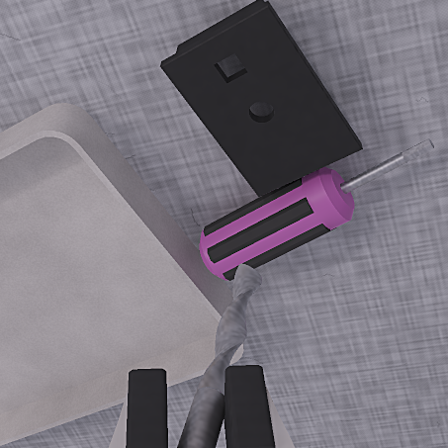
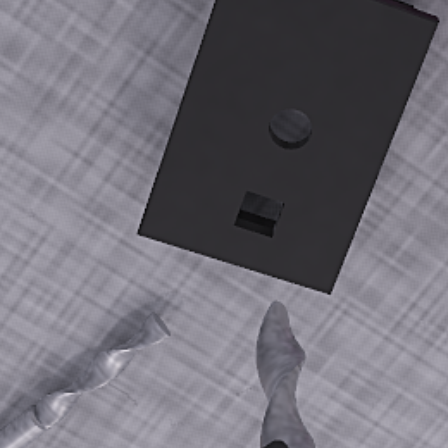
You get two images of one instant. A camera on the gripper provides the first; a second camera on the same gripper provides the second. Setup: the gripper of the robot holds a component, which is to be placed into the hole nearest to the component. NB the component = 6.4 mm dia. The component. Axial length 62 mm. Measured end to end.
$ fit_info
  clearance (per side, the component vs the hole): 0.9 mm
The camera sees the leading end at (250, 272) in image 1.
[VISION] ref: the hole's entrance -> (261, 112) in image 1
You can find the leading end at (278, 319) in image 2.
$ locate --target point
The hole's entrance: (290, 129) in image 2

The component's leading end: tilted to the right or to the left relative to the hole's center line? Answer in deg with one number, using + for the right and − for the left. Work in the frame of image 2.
-7
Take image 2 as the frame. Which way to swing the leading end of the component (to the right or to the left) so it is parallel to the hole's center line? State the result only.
right
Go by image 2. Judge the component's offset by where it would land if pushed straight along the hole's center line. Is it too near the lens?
No
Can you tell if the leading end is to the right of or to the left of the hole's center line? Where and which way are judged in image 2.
right
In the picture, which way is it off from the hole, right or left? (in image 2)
right
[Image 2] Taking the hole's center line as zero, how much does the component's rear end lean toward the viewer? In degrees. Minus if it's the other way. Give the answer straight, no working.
-9
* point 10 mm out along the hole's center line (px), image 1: (261, 129)
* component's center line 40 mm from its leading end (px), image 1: (203, 424)
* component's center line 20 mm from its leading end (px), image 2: (286, 426)
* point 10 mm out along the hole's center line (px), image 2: (287, 148)
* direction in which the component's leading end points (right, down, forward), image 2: [-0.16, -0.49, 0.86]
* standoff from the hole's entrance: 70.4 mm
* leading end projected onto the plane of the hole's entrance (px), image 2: (300, 138)
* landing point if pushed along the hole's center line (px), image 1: (253, 112)
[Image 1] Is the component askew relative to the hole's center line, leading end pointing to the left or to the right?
right
